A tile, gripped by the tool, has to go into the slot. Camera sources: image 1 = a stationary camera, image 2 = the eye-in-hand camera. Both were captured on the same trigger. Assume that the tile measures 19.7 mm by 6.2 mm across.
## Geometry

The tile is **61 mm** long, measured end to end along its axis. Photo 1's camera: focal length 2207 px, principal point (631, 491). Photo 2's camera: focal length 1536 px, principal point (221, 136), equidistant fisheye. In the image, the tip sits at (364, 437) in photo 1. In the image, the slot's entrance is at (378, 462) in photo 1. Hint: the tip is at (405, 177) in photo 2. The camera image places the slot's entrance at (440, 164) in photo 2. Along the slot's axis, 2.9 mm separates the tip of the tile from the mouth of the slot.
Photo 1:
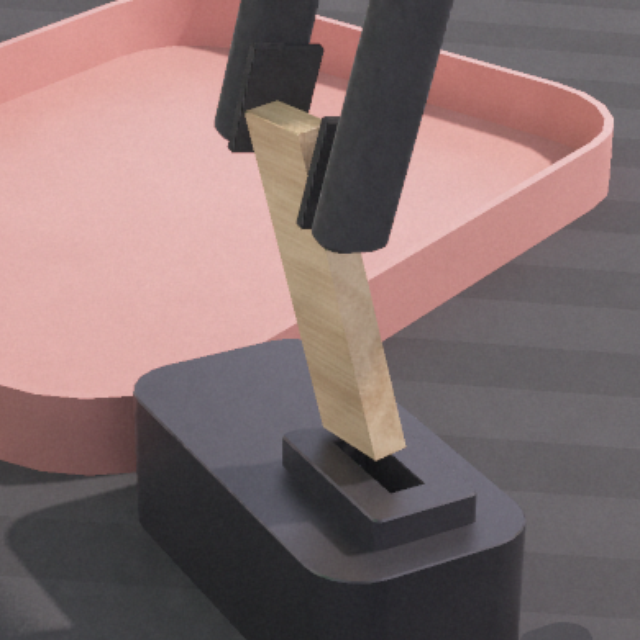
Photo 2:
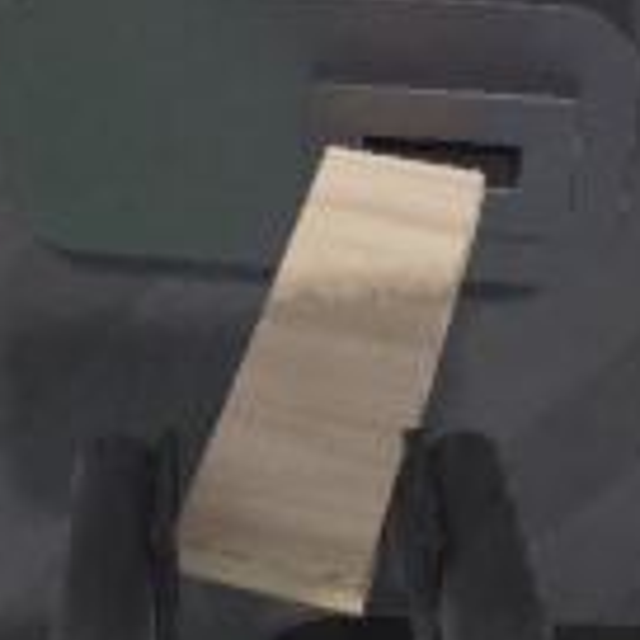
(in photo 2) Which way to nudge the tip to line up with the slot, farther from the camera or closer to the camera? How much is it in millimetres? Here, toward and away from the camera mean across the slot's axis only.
0.5 mm closer
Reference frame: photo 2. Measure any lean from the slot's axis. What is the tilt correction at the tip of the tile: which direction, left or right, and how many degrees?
Left, 9°
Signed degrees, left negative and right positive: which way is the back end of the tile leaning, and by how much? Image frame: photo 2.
-9°
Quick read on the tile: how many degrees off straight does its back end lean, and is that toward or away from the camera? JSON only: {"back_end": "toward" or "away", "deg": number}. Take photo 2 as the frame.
{"back_end": "away", "deg": 10}
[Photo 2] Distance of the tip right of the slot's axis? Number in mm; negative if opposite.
-4.3
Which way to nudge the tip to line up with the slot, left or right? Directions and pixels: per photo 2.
right
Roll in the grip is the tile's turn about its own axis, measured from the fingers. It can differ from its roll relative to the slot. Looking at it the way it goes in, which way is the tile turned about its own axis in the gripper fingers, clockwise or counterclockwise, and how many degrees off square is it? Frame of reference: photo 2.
3° counterclockwise
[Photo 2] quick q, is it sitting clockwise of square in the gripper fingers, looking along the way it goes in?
no
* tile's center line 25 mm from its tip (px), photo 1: (333, 311)
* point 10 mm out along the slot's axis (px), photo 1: (379, 413)
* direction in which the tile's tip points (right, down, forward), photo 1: [0.15, 0.86, 0.48]
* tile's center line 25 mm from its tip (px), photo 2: (356, 321)
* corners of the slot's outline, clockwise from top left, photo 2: (362, 136), (521, 147), (517, 191), (360, 180)
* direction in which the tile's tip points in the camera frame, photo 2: [0.31, -0.64, 0.71]
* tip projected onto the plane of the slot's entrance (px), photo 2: (406, 164)
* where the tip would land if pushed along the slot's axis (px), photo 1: (364, 452)
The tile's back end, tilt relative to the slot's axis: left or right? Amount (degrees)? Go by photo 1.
13° left
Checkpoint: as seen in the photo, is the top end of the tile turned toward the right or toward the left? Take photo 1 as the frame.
left
